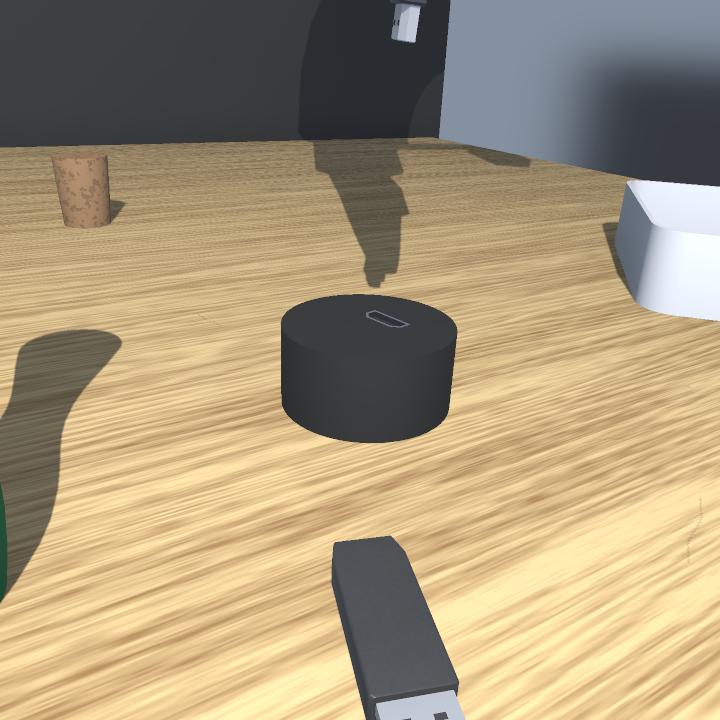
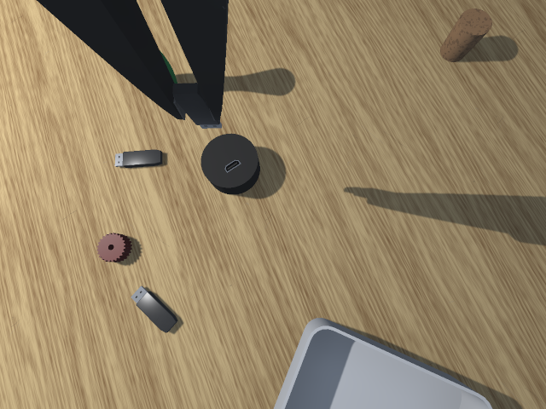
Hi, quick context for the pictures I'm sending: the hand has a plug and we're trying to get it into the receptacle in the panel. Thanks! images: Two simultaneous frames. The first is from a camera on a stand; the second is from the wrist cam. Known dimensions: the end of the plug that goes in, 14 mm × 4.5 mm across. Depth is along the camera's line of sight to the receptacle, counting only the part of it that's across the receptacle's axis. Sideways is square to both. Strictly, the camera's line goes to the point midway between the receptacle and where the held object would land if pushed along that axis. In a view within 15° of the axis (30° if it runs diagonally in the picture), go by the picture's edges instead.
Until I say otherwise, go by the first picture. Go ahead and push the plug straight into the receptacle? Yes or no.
No. Swing the plug's tail end 5° to the left, pivoting on its bottom. Twist it 35° anticlockwise, as seen from its tail end. Then guide it straight in.
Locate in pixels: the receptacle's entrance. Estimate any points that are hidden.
(385, 319)
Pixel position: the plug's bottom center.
(402, 40)
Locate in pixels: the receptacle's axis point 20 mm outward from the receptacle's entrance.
(388, 260)
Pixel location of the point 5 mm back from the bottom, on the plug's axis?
(404, 20)
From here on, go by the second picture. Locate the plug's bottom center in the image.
(212, 125)
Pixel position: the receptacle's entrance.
(232, 165)
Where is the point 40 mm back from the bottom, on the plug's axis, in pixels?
(191, 97)
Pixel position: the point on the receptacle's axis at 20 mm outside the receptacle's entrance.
(228, 158)
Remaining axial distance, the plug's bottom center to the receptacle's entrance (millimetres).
82.5 mm
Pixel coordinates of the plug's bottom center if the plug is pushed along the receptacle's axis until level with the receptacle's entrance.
(232, 165)
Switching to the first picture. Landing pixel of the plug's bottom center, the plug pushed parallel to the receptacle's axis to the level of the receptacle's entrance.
(385, 319)
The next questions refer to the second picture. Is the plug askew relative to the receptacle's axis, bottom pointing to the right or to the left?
Right
